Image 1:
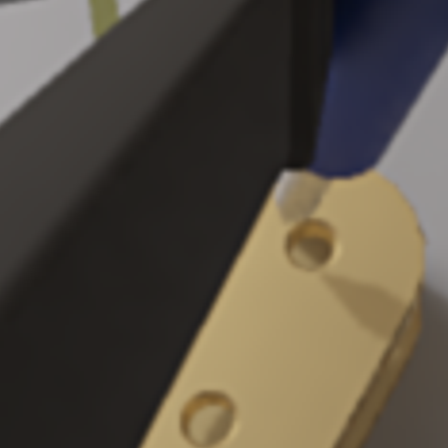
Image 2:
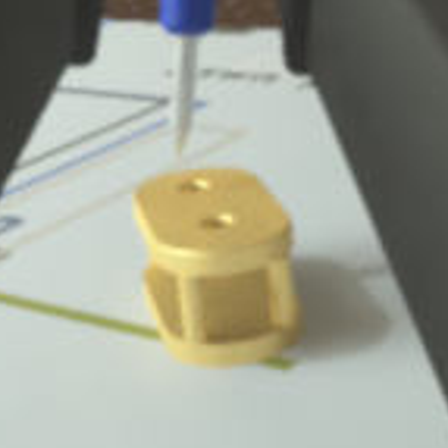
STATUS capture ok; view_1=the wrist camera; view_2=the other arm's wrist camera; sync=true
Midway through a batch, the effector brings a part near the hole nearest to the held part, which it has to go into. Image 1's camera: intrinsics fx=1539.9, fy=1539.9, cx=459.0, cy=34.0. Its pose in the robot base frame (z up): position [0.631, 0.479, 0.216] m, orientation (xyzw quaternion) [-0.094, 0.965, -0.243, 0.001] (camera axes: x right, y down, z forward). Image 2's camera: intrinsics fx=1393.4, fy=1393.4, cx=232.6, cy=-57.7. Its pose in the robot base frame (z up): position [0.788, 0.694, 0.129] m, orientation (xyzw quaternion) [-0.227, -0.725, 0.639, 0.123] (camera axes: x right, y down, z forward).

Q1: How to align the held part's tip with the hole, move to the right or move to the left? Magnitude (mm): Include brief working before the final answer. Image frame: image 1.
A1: Tip at (284, 222), hole at (312, 244)
Gap along the axis ≈ 8.0 mm
Pushed straight in, it lands at (288, 244)
Its miss has a component of 23.9 px to the left
Scale that way ≈ 7.71 px/mm
Offset = 23.9 / 7.71 = 3.1 mm
Answer: 3.1 mm right
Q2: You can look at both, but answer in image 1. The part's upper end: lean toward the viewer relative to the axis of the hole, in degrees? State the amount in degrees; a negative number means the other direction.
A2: 3
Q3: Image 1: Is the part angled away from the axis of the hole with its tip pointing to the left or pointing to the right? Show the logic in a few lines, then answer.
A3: Tip at (284, 222)
50 mm back along its center line: (375, 47)
If it were straight, that would be at (256, 36)
The difference has a component of 116.8 px to the right
At about 10.25 px/mm, that's 116.8 / 10.25 = 11.4 mm
Its upper end leans asin(11.4 / 50) = 13° that way, so its tip points to the left
Answer: Left
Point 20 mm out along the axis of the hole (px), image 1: (305, 185)
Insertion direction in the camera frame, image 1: [-0.04, 0.47, 0.88]
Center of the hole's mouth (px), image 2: (192, 186)
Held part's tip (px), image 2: (177, 157)
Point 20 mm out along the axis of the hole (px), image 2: (182, 103)
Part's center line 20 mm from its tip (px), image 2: (184, 70)
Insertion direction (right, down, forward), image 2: [0.11, 0.98, 0.15]
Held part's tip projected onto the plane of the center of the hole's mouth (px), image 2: (182, 190)
